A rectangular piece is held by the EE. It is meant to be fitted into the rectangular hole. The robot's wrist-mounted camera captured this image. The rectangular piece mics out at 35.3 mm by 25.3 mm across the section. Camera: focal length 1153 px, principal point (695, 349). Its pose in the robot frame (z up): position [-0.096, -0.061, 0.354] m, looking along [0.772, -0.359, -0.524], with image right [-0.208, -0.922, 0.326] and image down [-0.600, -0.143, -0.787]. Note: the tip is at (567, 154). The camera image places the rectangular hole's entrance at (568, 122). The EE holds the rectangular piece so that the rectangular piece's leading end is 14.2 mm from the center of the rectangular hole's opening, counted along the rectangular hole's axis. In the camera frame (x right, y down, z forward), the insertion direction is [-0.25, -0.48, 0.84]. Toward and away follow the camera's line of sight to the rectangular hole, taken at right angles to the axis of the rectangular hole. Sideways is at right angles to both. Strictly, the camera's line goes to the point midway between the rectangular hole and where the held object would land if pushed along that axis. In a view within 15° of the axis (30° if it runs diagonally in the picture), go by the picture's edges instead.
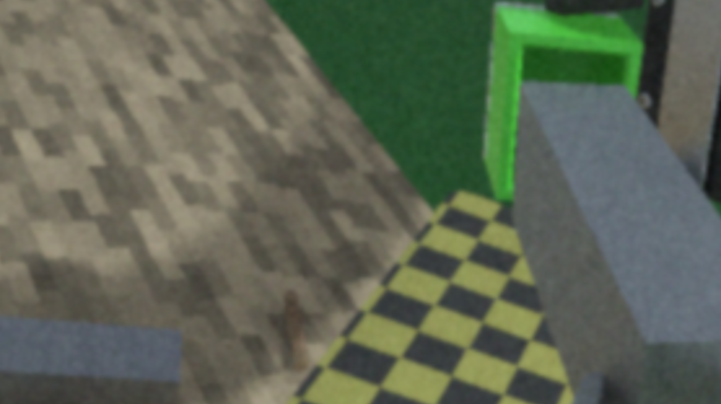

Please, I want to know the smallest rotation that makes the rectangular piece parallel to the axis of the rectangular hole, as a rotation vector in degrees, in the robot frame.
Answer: [0, 1, -1]

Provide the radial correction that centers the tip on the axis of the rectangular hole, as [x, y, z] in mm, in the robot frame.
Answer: [0.6, -1.6, 3.8]

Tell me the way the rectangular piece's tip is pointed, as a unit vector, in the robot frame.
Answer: [0.99, 0.02, -0.13]

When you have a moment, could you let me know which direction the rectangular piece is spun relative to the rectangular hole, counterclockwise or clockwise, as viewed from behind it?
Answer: Counterclockwise

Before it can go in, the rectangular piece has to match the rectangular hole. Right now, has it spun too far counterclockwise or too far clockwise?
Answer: counterclockwise

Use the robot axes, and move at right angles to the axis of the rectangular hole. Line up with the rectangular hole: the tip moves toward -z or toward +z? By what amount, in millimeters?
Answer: +z, 3.8 mm

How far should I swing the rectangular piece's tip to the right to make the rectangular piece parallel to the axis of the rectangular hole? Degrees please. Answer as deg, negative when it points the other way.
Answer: 0

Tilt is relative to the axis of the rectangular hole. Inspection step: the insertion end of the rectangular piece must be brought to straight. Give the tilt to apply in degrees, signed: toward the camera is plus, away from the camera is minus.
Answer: -2°

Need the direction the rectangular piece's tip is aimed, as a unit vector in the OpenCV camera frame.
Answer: [-0.27, -0.49, 0.83]

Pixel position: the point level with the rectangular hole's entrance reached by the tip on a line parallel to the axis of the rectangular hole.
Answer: (558, 136)
